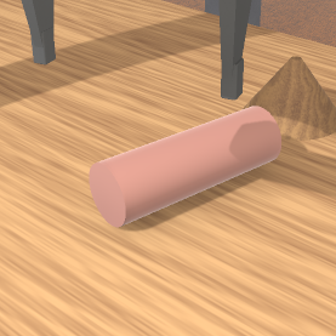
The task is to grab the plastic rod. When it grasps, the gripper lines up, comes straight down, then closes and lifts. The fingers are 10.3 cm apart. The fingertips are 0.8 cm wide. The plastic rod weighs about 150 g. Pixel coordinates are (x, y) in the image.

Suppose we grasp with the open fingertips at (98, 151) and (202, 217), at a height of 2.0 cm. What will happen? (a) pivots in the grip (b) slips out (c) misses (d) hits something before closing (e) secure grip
e
